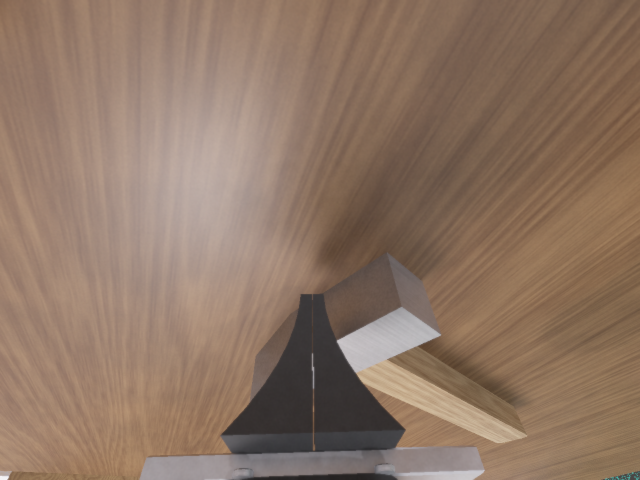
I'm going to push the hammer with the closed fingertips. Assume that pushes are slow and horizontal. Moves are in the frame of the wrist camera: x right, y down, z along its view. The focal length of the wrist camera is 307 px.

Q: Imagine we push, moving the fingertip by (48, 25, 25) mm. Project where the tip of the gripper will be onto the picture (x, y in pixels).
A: (412, 344)

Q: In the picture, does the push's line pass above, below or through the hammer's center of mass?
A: Above it

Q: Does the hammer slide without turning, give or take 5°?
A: No

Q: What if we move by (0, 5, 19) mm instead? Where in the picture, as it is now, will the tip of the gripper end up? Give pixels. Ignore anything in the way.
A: (313, 305)

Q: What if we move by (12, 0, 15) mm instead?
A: (338, 296)

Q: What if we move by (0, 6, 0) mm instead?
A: (312, 319)
